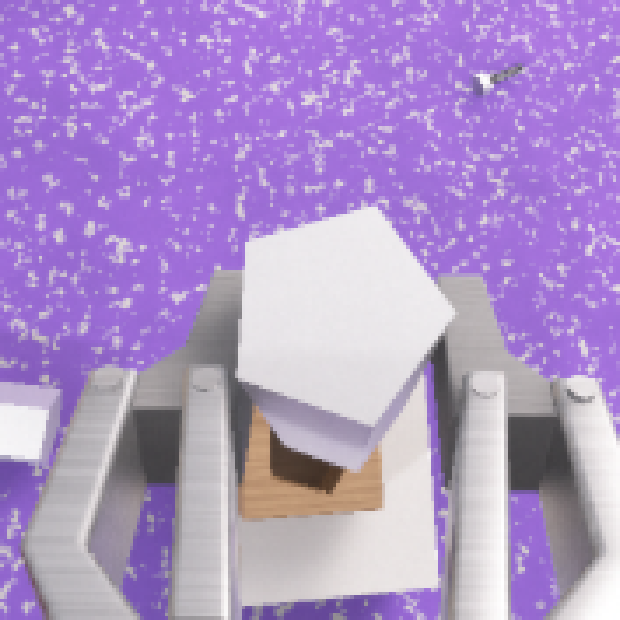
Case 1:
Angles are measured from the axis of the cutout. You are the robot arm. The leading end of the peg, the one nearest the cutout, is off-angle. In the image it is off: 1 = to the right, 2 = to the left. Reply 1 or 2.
1
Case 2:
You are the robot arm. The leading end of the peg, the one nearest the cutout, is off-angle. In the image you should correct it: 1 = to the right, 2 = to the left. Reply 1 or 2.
2
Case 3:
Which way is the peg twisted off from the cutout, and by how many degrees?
Clockwise, 5°
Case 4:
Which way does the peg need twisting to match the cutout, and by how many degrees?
Counterclockwise, 5°
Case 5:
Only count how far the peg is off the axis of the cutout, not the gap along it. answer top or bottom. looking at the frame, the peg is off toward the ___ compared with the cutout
top
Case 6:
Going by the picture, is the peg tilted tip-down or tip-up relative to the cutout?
tip-down
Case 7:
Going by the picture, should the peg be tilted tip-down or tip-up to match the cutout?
tip-up
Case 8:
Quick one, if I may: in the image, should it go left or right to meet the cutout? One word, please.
right
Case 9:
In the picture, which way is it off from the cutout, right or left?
left
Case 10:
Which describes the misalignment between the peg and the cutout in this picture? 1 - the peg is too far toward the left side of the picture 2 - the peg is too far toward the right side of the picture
1
